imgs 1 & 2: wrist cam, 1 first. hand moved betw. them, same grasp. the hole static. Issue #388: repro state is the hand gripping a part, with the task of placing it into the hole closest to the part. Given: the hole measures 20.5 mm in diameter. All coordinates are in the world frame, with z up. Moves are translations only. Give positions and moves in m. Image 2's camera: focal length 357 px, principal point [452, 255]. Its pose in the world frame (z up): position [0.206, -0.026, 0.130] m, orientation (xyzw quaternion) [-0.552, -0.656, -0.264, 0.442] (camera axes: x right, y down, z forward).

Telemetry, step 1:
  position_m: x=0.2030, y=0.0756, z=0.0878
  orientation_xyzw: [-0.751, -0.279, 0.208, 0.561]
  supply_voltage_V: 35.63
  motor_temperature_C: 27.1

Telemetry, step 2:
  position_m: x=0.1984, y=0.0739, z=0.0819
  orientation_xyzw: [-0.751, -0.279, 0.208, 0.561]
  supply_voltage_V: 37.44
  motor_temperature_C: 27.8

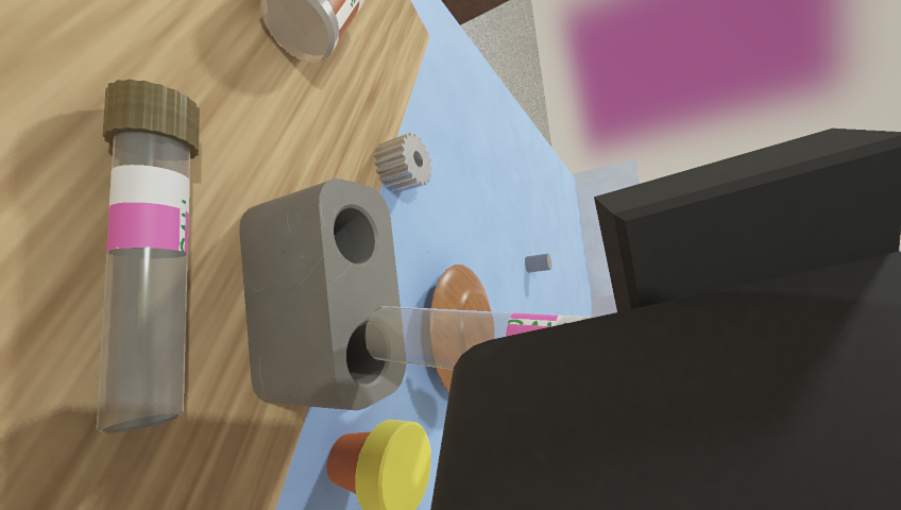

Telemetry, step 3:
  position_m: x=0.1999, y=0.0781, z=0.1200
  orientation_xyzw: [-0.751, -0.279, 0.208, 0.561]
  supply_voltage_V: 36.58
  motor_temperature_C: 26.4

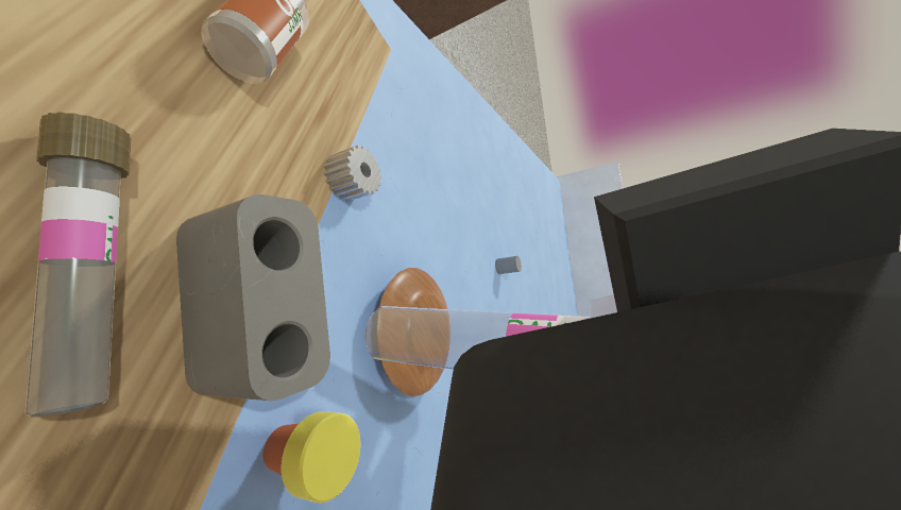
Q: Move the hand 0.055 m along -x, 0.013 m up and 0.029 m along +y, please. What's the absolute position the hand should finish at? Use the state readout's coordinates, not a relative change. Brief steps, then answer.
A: Now at x=0.1999, y=0.0781, z=0.1200
Move by x=-0.0550, y=0.0290, z=0.0130
x: 0.1999 - 0.0550 = 0.1449
y: 0.0781 + 0.0290 = 0.1071
z: 0.1200 + 0.0130 = 0.1330
So: x=0.1449, y=0.1071, z=0.1330
